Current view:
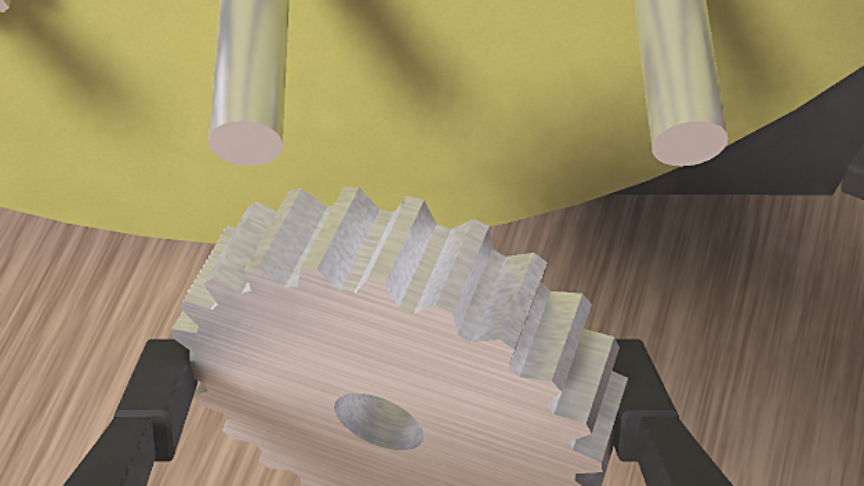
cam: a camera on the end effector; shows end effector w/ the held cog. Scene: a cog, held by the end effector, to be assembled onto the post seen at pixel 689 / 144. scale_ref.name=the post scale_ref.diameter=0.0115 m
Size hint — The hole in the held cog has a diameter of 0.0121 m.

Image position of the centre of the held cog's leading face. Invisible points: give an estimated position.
(412, 345)
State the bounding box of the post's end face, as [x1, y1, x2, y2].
[652, 121, 727, 165]
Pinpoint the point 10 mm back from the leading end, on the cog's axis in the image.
(386, 405)
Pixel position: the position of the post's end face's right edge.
(727, 140)
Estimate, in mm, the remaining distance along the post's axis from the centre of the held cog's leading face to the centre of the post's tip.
40.4 mm
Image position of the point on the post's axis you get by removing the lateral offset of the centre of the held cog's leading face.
(722, 379)
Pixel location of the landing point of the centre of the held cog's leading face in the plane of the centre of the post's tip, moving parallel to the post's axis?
(409, 100)
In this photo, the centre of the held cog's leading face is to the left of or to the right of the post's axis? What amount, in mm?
left, 41.2 mm
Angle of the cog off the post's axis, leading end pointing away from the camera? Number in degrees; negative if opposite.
11
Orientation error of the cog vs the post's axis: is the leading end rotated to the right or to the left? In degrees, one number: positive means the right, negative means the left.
19
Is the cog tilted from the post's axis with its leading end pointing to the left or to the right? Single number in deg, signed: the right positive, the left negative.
19
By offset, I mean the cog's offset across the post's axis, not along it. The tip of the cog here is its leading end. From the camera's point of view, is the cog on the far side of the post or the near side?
The near side
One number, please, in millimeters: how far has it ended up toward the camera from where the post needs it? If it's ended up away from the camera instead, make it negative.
+18.1 mm
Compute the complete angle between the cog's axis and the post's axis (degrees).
22°
